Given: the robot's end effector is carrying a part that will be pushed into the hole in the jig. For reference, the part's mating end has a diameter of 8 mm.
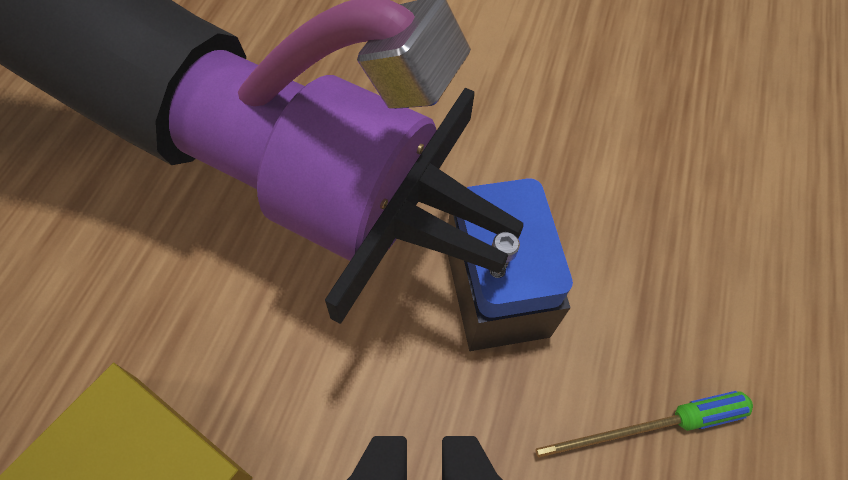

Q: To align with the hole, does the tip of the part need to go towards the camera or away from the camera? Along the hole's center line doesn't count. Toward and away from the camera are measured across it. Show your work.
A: Tip at [497, 271], hole at [497, 270]
Gap along the axis ≈ 2.5 mm
Pushed straight in, it lands at [496, 273]
Its miss has a component of 3.1 px towards the camera
Scale that way ≈ 1.78 px/mm
Offset = 3.1 / 1.78 = 1.7 mm
=> Away
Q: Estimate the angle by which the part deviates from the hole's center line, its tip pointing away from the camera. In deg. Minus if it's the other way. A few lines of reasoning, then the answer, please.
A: Tip at [497, 271]
20 mm back along its center line: [503, 252]
If it were straight, that would be at [502, 253]
The difference has a component of 0.9 px away from the camera
At about 1.88 px/mm, that's 0.9 / 1.88 = 0.5 mm
Its back end leans asin(0.5 / 20) = 1° that way, so its tip points towards the camera
=> -1
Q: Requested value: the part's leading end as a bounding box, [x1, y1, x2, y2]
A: [489, 264, 504, 277]
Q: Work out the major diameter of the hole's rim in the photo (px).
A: 17 px
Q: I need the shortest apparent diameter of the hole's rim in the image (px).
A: 15 px
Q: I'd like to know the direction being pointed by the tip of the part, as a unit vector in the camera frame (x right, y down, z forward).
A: [-0.04, 0.49, 0.87]
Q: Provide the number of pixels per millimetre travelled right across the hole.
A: 2.0
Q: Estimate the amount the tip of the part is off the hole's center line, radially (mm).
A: 1.8 mm
